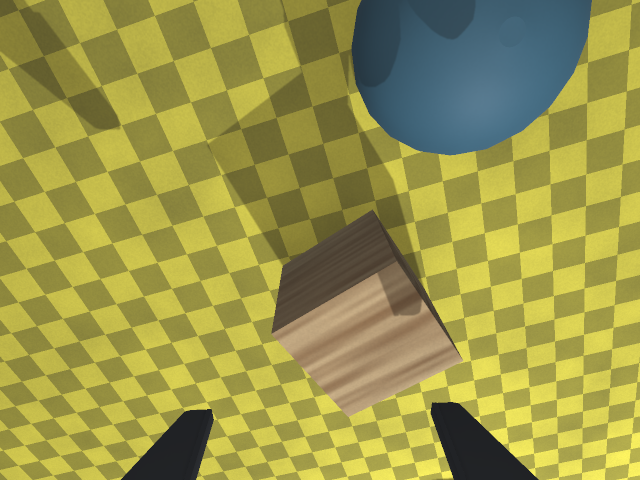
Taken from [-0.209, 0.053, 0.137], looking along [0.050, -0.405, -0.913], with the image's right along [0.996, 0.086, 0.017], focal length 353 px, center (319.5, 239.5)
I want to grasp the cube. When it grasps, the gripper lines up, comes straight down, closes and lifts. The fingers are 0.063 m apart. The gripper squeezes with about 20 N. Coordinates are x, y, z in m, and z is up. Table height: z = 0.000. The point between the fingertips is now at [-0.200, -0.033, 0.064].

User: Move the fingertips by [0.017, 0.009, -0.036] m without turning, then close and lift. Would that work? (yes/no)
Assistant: yes

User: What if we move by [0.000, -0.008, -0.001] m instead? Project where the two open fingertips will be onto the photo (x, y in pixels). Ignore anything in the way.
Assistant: [214, 430] and [424, 424]
